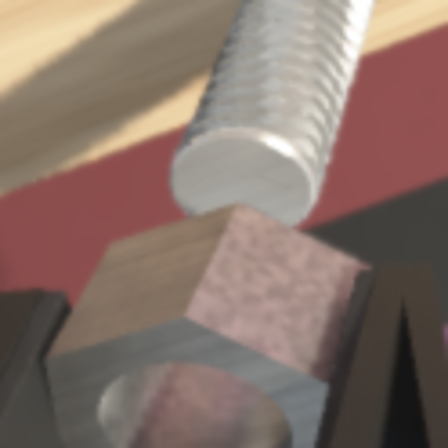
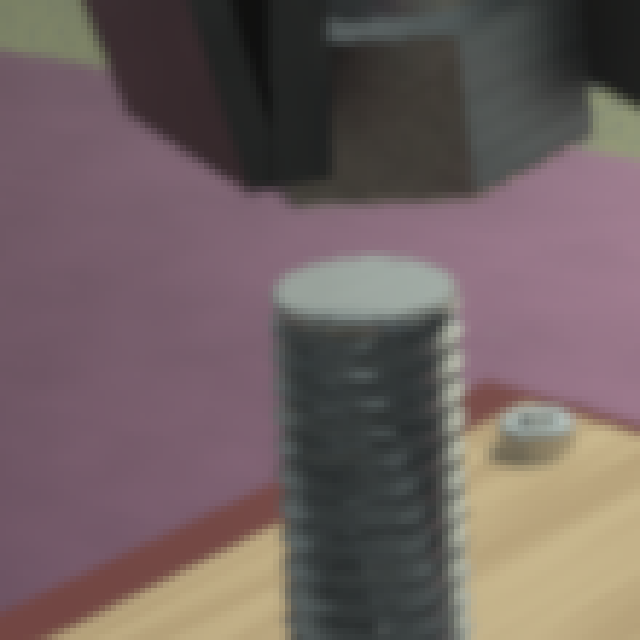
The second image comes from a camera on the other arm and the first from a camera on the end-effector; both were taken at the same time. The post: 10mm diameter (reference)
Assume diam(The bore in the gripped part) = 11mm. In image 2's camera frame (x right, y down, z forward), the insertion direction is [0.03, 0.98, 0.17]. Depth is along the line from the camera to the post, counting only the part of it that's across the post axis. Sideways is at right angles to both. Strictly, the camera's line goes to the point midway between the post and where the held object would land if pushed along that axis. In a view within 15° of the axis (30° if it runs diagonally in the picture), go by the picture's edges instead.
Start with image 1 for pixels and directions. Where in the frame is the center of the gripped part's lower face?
(249, 305)
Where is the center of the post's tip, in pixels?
(242, 188)
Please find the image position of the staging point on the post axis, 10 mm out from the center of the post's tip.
(197, 312)
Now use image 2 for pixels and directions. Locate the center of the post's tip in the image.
(363, 287)
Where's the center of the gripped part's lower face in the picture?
(414, 147)
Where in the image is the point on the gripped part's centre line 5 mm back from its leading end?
(402, 53)
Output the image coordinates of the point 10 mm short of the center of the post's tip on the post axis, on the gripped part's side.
(355, 98)
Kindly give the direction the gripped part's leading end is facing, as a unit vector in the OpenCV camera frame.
[0.11, 0.97, 0.21]
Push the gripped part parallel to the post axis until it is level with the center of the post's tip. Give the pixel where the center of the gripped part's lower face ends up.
(420, 292)
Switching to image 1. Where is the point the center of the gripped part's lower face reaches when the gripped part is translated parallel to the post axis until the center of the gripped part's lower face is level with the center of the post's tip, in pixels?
(279, 211)
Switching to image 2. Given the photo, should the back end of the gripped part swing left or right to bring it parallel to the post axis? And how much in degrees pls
right, 5°
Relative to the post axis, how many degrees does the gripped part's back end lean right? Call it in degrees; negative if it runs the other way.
-5
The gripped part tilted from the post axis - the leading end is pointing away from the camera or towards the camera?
away
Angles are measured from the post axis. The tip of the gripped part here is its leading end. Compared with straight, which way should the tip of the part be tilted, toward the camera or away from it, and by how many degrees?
Toward the camera, 2°
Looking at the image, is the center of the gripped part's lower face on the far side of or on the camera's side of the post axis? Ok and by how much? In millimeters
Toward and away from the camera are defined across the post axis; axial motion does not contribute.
camera's side, 1 mm
